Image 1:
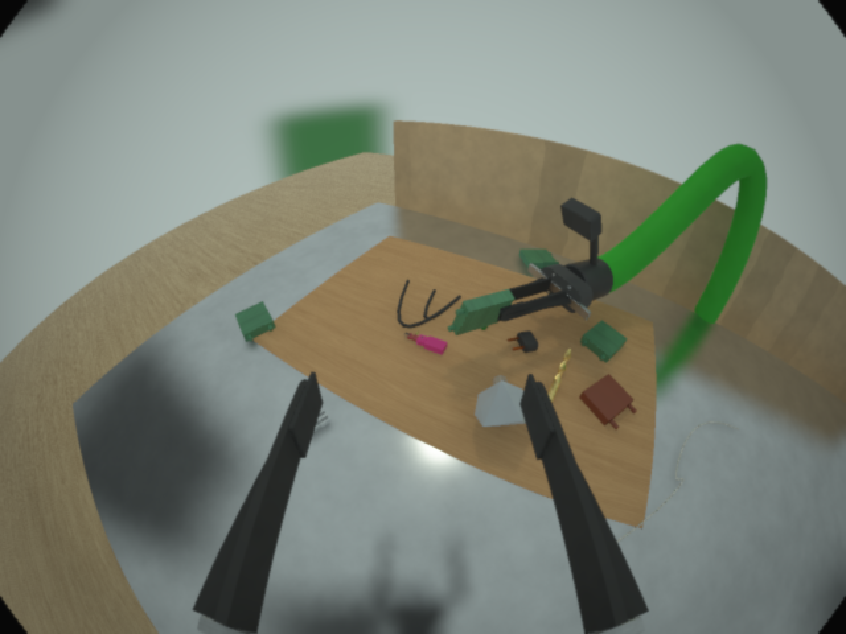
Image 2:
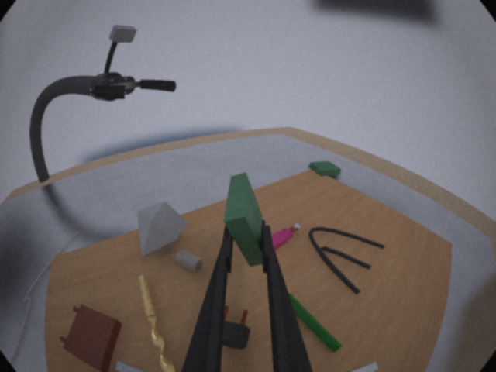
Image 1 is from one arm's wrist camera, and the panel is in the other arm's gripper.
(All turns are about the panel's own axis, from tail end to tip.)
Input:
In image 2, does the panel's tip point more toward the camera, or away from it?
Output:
away
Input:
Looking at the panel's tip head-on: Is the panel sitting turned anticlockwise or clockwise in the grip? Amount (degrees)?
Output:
clockwise, 20°
